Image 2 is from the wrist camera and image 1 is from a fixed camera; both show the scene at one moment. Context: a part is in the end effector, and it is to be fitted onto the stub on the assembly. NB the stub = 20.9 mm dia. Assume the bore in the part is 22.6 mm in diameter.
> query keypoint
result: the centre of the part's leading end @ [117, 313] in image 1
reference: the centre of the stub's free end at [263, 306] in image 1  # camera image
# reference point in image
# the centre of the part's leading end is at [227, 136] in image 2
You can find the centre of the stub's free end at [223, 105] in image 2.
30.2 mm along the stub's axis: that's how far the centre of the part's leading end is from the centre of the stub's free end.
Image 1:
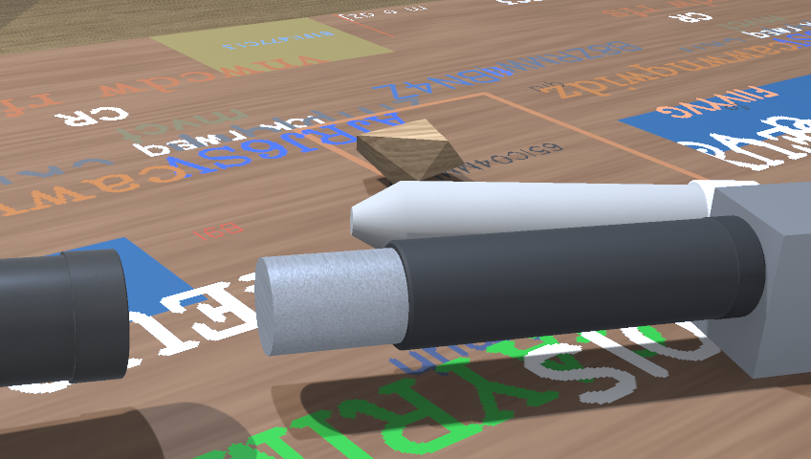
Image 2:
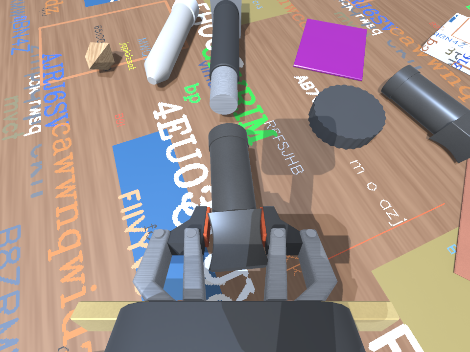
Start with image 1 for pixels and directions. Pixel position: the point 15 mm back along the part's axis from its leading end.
[39, 319]

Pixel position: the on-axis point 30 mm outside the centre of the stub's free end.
[118, 319]

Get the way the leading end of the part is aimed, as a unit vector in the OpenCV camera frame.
[0.92, -0.05, 0.40]

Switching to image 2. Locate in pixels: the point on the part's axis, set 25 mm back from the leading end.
[230, 168]

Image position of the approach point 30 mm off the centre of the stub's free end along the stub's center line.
[222, 138]

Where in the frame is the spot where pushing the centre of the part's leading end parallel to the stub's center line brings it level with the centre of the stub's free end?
[228, 101]

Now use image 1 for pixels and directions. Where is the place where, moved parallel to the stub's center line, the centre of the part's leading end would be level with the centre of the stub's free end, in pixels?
[267, 300]

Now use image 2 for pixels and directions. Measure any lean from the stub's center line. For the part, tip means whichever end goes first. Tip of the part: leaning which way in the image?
Left

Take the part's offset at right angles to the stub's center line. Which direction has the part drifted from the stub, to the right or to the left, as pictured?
It has drifted to the right.

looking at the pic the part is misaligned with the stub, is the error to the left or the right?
to the right

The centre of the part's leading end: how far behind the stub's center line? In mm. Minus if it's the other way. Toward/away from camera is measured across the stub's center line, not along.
-3.5

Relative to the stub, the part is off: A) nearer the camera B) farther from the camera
A

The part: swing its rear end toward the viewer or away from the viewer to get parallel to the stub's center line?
Away

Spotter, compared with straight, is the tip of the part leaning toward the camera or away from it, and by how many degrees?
Away from the camera, 3.3°

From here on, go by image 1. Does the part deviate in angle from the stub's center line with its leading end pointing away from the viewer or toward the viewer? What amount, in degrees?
Away, 5.7 degrees

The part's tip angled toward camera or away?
away
